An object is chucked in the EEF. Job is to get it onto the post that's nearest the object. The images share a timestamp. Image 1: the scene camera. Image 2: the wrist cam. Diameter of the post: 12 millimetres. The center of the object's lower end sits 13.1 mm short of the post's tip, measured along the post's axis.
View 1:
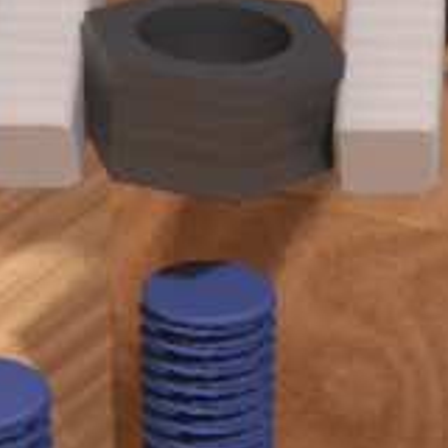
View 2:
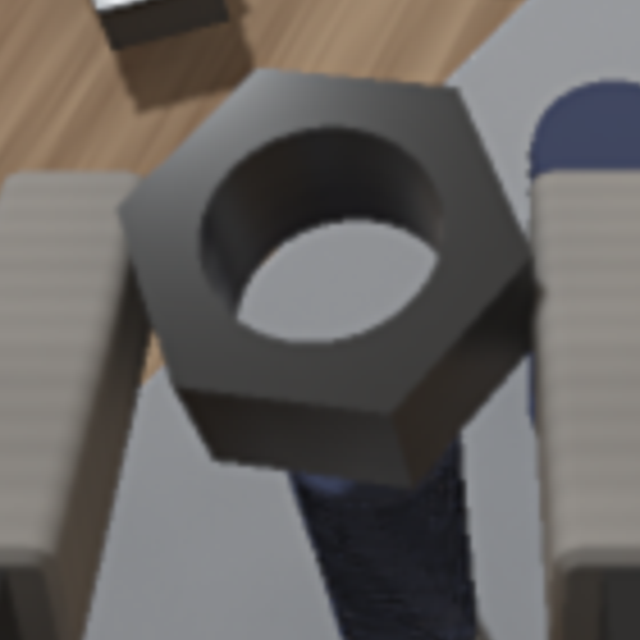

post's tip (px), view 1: (208, 287)
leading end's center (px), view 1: (207, 147)
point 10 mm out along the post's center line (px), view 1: (208, 181)
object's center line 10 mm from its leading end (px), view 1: (214, 35)
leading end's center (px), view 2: (348, 319)
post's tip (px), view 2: (366, 416)
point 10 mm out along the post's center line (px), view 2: (353, 347)
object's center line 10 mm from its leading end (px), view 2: (321, 232)
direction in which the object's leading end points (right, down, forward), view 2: [0.09, 0.50, 0.86]
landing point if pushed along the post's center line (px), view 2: (367, 412)
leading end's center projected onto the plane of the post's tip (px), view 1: (207, 289)
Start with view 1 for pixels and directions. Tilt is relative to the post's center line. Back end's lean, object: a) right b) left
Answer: a
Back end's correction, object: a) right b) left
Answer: b
